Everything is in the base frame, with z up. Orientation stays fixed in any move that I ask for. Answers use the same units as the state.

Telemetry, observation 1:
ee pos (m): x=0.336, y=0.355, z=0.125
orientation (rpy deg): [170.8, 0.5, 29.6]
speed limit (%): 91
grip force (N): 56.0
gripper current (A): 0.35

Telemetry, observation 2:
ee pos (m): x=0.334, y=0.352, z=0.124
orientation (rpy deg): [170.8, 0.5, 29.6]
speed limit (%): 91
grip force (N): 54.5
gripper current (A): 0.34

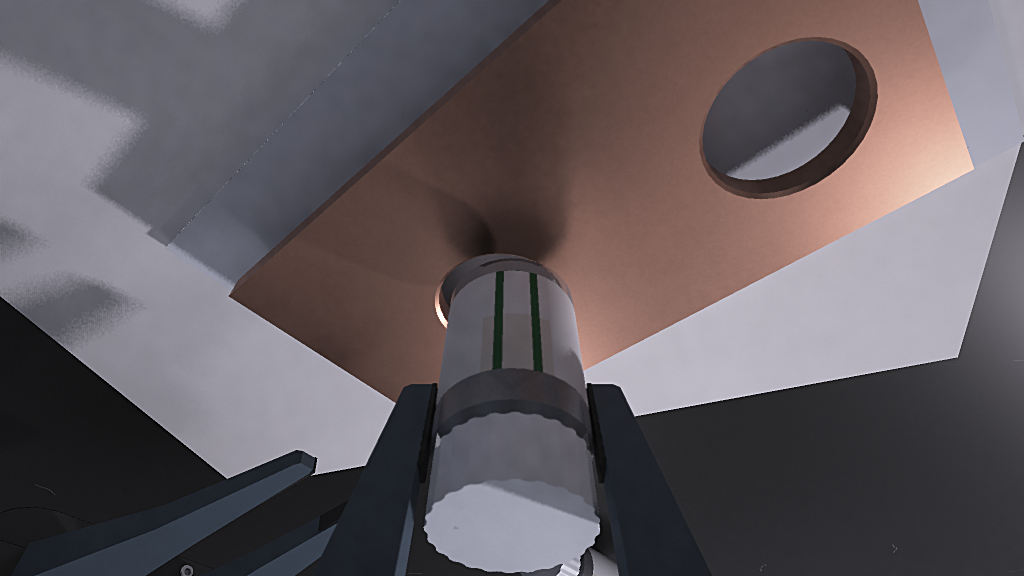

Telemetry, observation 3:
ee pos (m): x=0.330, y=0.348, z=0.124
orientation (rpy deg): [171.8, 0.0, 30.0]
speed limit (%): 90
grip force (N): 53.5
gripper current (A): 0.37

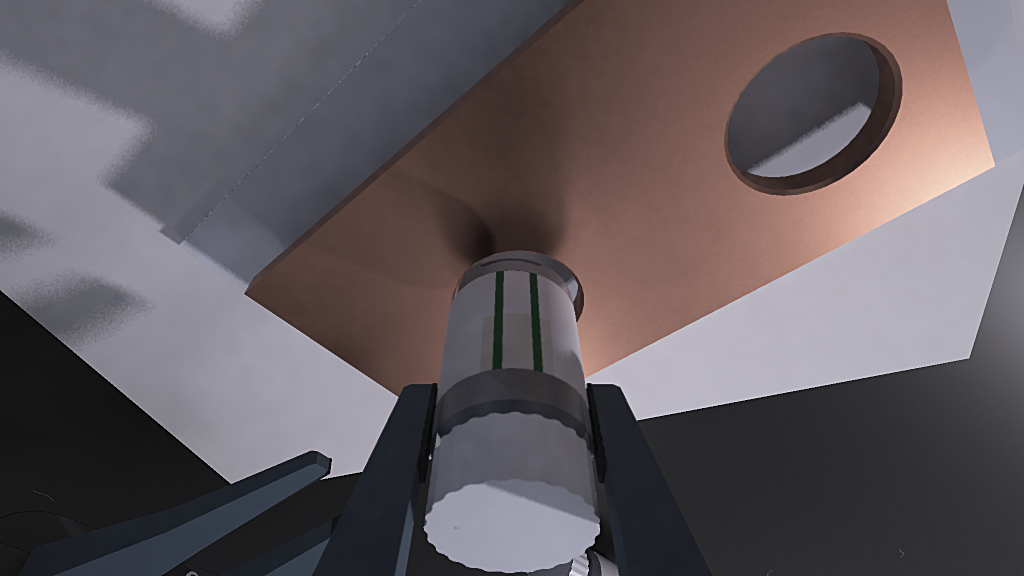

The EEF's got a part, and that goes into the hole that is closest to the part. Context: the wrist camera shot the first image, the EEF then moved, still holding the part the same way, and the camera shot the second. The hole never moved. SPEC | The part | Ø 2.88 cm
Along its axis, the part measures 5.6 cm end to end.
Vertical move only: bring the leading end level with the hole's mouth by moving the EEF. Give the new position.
x=0.330, y=0.348, z=0.115
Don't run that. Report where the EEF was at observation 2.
x=0.334, y=0.352, z=0.124
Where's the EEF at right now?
x=0.330, y=0.348, z=0.124
